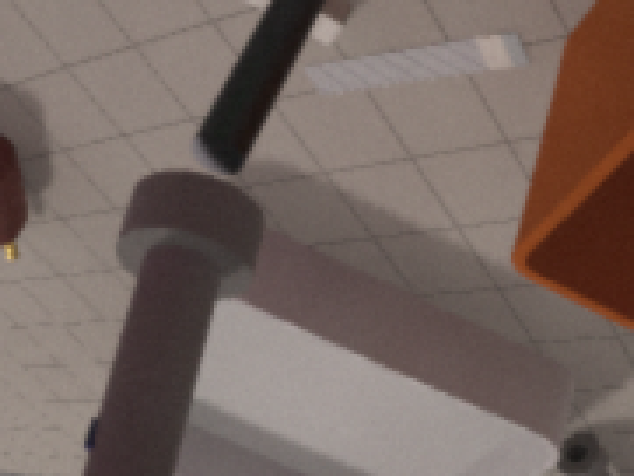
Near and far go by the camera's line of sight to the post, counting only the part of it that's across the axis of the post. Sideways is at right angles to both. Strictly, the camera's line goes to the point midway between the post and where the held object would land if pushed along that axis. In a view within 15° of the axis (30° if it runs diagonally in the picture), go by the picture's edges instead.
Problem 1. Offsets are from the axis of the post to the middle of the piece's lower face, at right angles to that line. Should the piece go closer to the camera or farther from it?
Closer
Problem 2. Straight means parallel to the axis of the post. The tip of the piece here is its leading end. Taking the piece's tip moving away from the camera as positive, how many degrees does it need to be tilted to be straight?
2.3°
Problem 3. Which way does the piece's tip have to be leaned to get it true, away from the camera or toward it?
Away
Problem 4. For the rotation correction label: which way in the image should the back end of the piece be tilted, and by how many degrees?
Left, 9.6°
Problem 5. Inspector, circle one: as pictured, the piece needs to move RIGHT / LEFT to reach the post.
Left
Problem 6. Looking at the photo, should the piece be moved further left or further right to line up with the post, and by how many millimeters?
Further left, 1.0 mm
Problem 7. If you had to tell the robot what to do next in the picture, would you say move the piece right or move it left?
I'd say move it left.
